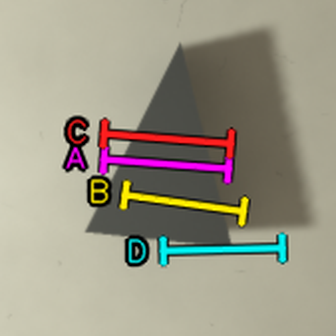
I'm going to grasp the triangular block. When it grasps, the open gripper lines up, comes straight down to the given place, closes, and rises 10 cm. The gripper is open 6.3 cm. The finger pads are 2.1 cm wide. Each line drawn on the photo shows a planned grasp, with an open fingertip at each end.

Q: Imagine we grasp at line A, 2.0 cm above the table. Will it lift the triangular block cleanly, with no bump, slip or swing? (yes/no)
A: yes
